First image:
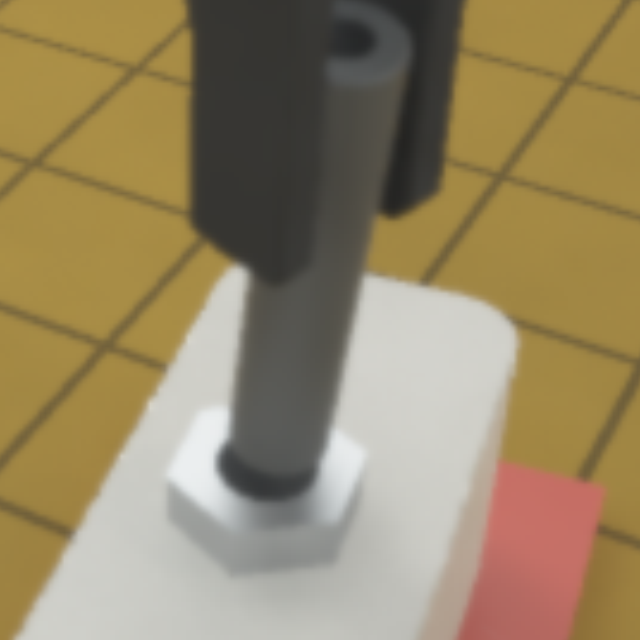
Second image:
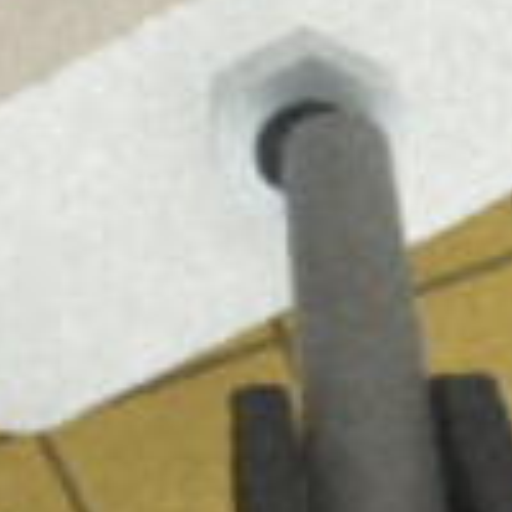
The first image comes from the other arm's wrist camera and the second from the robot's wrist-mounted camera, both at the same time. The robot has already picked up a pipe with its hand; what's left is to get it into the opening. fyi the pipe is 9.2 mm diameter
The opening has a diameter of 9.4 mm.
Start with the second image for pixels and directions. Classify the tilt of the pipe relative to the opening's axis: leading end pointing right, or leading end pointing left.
right
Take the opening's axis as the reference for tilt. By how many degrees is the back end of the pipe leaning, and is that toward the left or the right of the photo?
7°, toward the left.
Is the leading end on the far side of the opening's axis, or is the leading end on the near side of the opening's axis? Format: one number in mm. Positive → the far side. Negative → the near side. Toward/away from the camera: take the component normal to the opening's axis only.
-0.2
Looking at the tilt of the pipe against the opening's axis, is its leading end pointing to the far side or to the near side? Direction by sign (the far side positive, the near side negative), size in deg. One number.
-8
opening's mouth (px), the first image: (267, 464)
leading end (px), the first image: (278, 433)
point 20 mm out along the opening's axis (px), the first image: (277, 288)
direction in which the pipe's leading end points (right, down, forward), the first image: [-0.03, 0.65, 0.76]
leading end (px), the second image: (336, 154)
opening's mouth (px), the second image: (308, 150)
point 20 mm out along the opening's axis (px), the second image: (348, 291)
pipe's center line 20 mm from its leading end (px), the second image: (356, 333)
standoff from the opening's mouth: 2.1 mm
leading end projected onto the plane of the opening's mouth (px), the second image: (332, 141)
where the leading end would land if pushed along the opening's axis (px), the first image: (277, 449)
